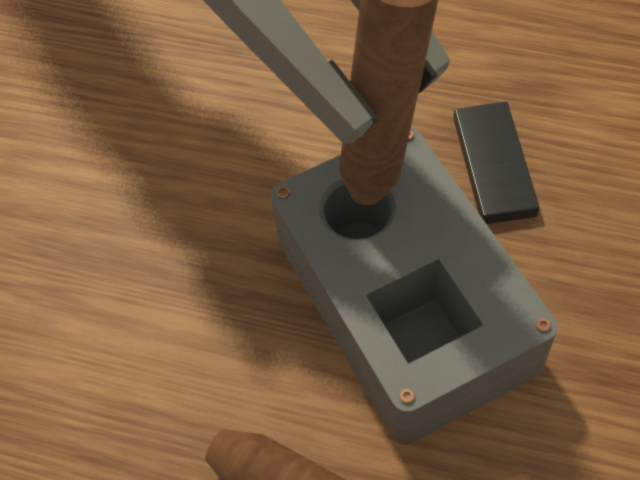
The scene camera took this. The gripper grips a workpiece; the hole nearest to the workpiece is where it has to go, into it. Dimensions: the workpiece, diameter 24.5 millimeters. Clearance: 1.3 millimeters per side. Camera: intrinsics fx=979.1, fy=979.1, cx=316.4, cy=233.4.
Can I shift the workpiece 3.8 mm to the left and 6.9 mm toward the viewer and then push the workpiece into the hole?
Not yet. Tilt the workpiece's tail end 6.8° to the left and 3.3° toward the viewer, pivoting on its tip. Then make that move, and guide it straight in.
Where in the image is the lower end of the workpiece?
[366, 191]
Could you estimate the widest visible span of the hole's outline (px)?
67
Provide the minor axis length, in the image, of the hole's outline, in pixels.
56
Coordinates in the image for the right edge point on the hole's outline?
[390, 206]
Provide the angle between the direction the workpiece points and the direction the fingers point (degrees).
67.7
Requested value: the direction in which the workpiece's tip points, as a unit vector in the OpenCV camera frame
[-0.06, 0.56, 0.83]
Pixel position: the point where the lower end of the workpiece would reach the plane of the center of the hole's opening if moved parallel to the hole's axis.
[366, 192]
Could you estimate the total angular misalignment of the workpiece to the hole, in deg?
7.6
